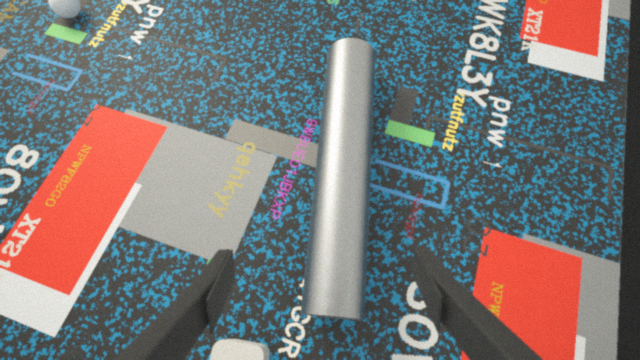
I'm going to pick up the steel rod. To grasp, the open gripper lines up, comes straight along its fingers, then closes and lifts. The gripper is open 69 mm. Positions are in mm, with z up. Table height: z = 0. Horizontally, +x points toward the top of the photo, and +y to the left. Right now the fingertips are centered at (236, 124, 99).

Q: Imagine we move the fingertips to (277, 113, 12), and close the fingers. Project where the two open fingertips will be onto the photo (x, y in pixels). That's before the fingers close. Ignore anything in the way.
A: (288, 223) and (395, 221)

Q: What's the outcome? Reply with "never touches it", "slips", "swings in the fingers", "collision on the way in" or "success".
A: swings in the fingers
